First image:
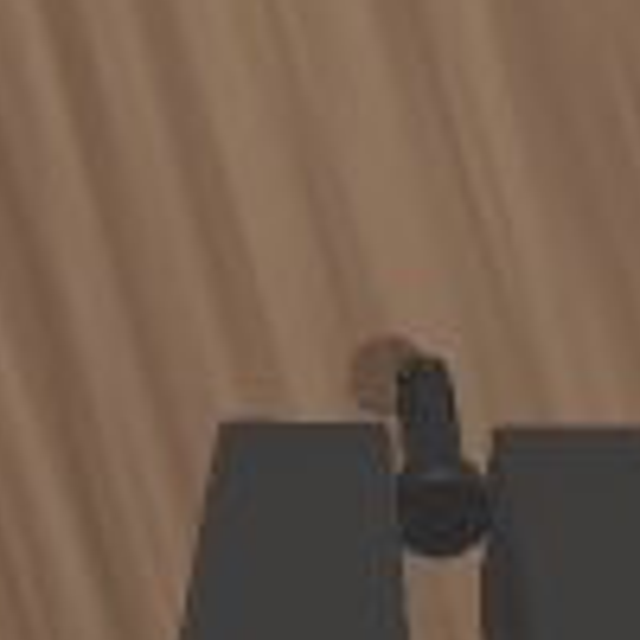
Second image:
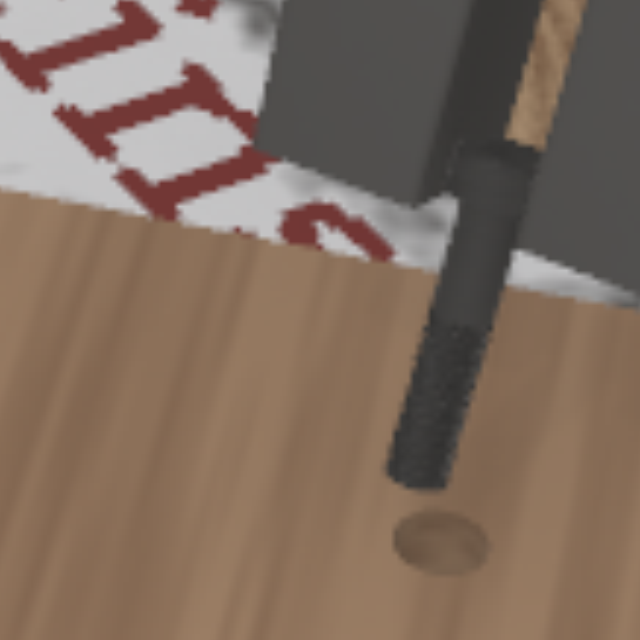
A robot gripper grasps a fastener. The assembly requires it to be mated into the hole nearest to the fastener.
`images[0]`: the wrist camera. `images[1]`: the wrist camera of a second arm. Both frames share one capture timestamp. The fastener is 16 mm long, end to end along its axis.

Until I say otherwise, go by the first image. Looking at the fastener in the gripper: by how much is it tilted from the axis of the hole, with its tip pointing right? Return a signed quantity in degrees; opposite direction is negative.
-1
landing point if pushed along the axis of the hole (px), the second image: (406, 528)
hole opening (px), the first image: (388, 376)
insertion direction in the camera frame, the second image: [-0.03, 0.78, 0.63]
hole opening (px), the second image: (441, 542)
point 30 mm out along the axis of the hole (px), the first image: (411, 413)
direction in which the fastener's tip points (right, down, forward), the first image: [0.02, -0.19, 0.98]
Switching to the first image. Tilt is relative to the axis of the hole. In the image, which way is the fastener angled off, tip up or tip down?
Tip up
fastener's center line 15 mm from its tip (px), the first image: (439, 507)
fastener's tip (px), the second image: (415, 478)
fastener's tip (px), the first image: (423, 379)
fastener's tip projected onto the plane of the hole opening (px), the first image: (420, 376)
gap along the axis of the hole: 3.1 mm
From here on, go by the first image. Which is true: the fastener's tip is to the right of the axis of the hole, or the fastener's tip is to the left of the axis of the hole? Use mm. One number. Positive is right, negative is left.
1.7
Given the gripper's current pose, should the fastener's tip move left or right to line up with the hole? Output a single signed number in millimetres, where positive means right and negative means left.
-1.7
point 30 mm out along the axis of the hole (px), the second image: (534, 13)
